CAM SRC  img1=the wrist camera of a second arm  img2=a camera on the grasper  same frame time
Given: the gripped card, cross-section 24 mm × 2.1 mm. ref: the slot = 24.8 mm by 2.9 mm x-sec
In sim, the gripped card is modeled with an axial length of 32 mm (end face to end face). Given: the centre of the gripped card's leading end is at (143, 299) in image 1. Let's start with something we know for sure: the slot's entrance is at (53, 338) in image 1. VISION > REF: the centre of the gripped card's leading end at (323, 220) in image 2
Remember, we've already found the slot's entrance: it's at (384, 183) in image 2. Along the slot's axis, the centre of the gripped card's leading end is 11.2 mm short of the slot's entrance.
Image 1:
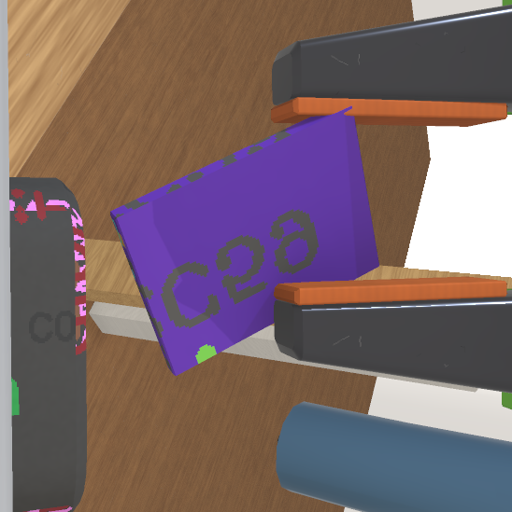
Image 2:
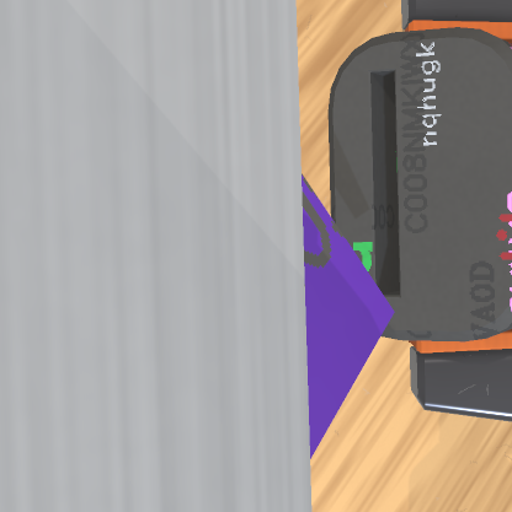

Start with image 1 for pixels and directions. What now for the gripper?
Tilt the gripped card's tail end 24° toward the bottom of the picture and 9° away from the viewer, pivoting on its leading end. Twist it 22° clockwise, as seen from its tail end. Move the gripped card 4.0 mm toward the bottom of the picture and 1.0 mm toward the viewer. Then guide it straight in.
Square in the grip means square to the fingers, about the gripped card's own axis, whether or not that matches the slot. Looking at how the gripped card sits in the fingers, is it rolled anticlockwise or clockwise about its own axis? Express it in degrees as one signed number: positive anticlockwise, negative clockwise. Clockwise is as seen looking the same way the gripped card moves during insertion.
+23
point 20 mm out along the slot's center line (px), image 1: (216, 328)
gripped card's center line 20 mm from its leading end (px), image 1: (284, 227)
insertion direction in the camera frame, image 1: [-0.94, 0.01, -0.35]
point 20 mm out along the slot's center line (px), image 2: (290, 179)
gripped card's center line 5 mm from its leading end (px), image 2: (305, 242)
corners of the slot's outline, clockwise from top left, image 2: (369, 72), (393, 70), (399, 295), (375, 295)
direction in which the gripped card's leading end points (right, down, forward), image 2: [0.19, -0.45, 0.87]
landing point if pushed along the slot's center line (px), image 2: (372, 218)
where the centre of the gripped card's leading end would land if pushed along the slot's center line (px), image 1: (50, 303)
